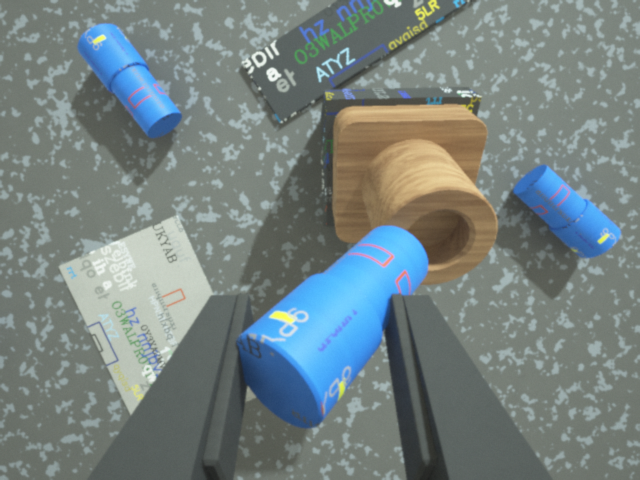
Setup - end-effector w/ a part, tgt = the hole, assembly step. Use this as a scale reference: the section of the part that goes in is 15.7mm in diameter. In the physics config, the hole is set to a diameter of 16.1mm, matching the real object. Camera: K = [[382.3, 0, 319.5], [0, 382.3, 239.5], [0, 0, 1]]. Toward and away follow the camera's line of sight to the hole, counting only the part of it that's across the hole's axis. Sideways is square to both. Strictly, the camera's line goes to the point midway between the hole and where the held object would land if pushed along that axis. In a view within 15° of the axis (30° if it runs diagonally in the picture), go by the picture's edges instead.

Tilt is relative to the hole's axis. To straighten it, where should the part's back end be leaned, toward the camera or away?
It should be leaned away from the camera.

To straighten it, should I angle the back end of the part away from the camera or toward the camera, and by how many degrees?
Away from the camera, 21 degrees

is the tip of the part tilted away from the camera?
yes

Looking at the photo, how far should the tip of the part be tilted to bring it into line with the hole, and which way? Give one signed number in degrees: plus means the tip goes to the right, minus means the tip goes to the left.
-33°

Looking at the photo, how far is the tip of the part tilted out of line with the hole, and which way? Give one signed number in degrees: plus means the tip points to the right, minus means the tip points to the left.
33°

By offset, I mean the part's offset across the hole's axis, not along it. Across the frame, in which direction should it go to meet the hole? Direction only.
right

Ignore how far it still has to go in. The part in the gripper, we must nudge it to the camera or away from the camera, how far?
Away from the camera, 6.8 mm.
